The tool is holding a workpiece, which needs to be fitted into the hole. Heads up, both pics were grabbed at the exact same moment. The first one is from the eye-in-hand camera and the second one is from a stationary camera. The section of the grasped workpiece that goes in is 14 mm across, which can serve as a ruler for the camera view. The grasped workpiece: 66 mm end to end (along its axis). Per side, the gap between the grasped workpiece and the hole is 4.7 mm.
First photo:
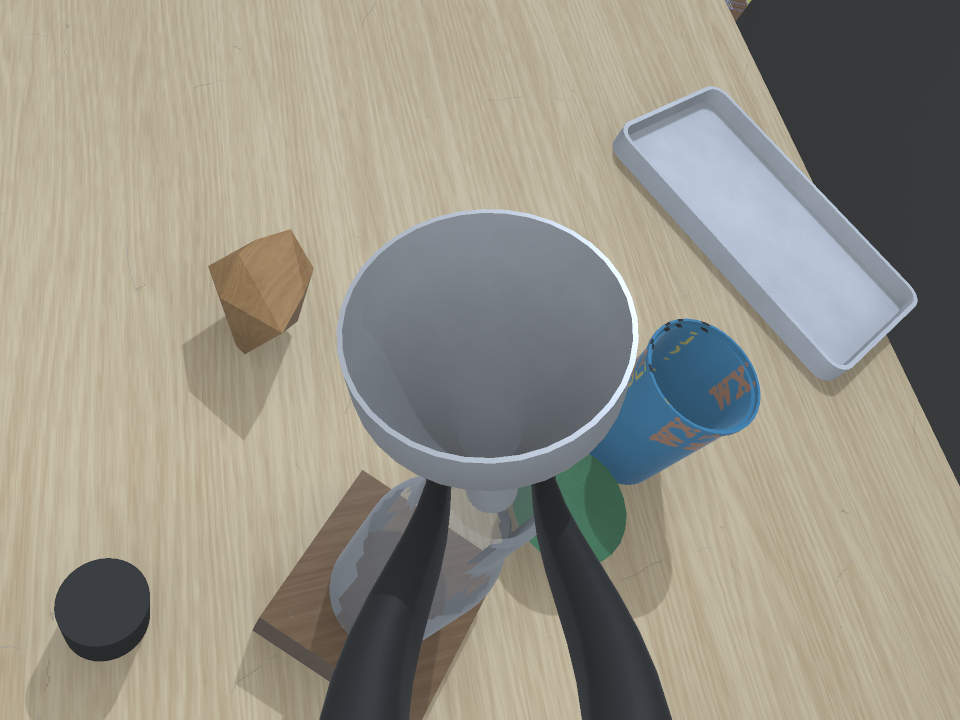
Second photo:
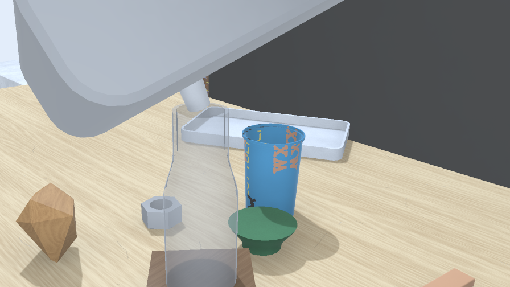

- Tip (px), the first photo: (491, 488)
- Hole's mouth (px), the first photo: (494, 487)
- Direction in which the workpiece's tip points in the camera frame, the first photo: [0.02, 0.51, 0.86]
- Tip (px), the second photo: (198, 105)
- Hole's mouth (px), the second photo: (200, 109)
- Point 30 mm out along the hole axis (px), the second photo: (200, 47)
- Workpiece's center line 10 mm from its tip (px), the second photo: (191, 87)
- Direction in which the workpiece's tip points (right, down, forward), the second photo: [0.27, 0.82, 0.51]
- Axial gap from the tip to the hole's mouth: 3 mm
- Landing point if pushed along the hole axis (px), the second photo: (199, 111)
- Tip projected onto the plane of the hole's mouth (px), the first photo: (487, 492)
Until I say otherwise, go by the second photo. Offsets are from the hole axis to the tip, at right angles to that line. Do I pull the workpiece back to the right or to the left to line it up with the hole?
right
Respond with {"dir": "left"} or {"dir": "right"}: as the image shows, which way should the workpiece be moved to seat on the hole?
{"dir": "right"}
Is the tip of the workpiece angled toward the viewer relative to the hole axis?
No
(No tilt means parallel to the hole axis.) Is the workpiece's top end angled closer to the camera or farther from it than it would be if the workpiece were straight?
It's angled closer to the camera.
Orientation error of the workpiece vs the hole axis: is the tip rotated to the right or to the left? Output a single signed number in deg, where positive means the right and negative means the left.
19
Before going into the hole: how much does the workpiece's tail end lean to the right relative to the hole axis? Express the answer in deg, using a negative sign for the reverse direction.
-19
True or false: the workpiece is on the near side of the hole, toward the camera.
True
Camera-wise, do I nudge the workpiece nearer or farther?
farther
